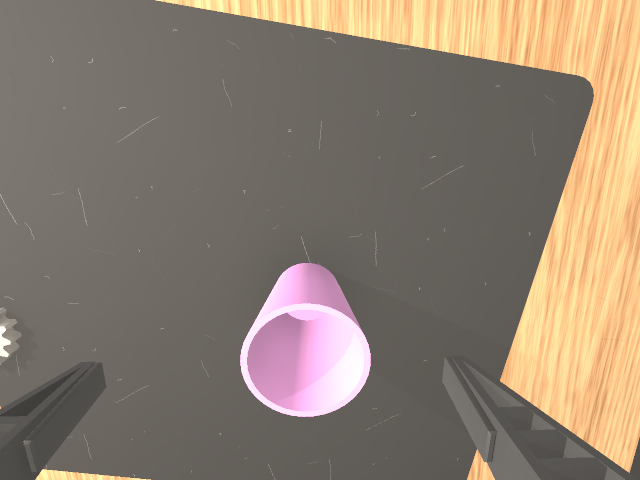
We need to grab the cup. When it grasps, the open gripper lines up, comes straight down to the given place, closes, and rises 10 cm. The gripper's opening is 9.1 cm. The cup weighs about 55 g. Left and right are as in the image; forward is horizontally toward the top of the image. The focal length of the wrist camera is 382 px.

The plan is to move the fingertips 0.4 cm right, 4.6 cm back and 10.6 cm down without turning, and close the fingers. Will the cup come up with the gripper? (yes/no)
yes

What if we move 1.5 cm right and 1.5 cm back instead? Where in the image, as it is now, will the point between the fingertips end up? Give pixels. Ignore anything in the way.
(331, 416)

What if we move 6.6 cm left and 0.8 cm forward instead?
(20, 347)

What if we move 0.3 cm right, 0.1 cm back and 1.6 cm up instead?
(282, 419)

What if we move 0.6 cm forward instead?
(274, 352)

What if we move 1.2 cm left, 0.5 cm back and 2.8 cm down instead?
(247, 334)

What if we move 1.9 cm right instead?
(344, 370)

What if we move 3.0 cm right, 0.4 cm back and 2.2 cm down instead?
(371, 338)
